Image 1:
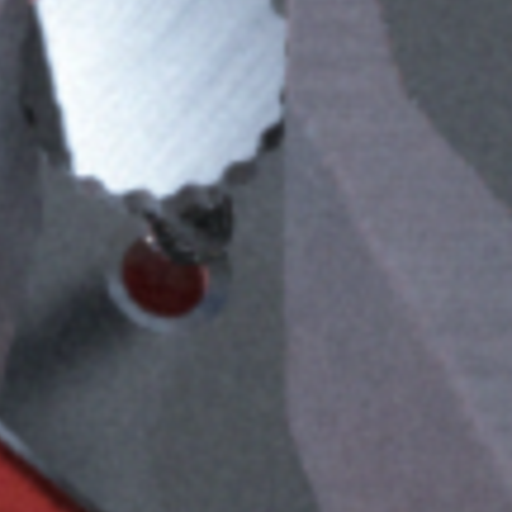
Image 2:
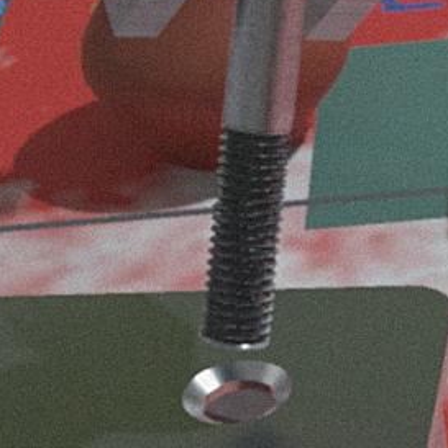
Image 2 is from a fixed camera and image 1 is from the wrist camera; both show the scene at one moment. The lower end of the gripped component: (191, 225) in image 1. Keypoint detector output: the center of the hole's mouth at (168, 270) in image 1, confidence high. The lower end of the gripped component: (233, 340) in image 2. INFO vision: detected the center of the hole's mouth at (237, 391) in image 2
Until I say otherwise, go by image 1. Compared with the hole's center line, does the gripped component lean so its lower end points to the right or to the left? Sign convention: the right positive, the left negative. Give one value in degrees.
+18.9
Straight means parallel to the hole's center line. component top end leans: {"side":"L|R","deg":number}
{"side":"L","deg":18.9}
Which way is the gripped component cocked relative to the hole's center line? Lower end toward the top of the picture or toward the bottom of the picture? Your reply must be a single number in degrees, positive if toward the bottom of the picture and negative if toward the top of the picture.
-7.9
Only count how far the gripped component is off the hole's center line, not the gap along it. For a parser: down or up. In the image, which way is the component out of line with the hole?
up
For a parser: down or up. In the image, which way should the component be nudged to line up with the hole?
down
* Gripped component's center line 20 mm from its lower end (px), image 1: (178, 167)
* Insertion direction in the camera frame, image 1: [-0.33, 0.42, 0.84]
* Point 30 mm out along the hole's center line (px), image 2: (198, 159)
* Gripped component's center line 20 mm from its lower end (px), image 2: (252, 165)
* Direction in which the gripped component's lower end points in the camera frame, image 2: [-0.11, 0.98, 0.14]
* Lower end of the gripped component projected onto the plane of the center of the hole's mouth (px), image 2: (243, 398)
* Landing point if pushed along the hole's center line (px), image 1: (168, 254)
